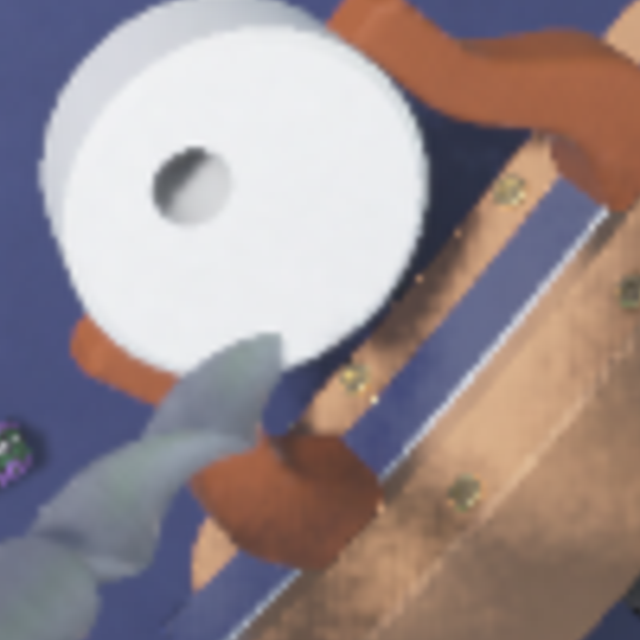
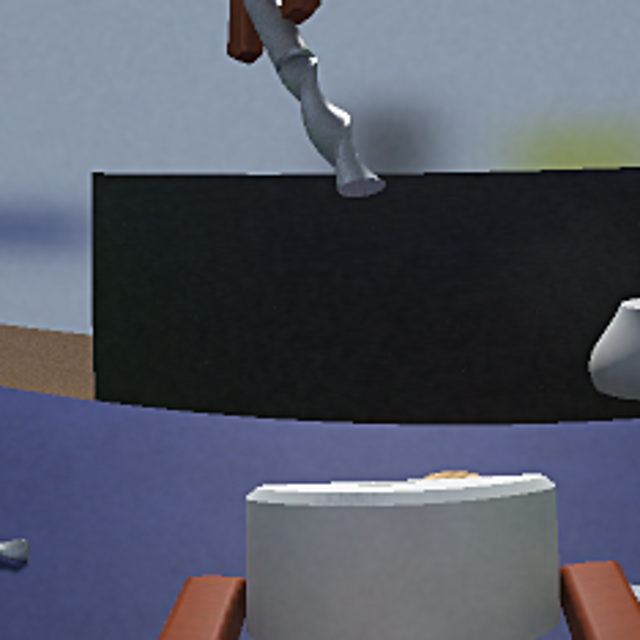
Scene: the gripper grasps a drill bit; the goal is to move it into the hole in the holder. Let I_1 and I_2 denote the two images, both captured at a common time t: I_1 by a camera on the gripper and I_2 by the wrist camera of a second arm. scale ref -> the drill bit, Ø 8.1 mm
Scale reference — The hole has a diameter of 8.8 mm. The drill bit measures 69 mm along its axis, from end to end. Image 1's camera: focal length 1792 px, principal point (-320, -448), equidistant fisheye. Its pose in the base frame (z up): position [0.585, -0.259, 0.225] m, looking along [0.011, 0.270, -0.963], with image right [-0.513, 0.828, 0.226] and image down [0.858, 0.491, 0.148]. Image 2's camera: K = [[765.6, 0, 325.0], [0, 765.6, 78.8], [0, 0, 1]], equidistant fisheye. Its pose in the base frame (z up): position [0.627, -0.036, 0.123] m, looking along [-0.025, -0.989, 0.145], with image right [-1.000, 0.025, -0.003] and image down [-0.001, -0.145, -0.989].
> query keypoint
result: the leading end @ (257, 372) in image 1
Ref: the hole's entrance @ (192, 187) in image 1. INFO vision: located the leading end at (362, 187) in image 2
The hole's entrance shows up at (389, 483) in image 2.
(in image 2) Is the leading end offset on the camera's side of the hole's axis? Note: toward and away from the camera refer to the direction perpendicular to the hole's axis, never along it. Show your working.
Image 2: leading end at (362, 187), hole at (389, 483)
Image 1: leading end at (257, 372), hole at (192, 187)
Let g be the gap along the axis, d the offset away from image 2's camera, and s the offset to the right in image 2
s ≈ -2.8 mm
In image 2 it looks 45.7 mm out along the axis: 1.0 g + 0.03 d = 45.7
In image 1 it looks 15.7 mm out along the axis: 0.38 g - 0.87 d - 0.32 s = 15.7
Solving: g = 45.6 mm, d = 2.9 mm
Answer: No

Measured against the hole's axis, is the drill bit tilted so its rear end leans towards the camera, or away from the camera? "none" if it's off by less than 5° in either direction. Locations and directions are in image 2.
Away

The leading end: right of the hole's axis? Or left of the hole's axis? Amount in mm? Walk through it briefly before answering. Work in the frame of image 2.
Leading end at (362, 187), hole at (389, 483)
Gap along the axis ≈ 45.7 mm
Pushed straight in, it lands at (370, 483)
Its miss has a component of 19.7 px left
Scale that way ≈ 7.16 px/mm
Offset = 19.7 / 7.16 = 2.8 mm
Answer: Left, 2.8 mm
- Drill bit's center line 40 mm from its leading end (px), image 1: (29, 601)
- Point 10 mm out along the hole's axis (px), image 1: (212, 219)
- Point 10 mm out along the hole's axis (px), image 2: (388, 414)
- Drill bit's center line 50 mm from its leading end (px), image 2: (282, 38)
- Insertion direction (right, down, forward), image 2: [0.01, 0.88, -0.48]
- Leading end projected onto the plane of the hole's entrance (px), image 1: (154, 194)
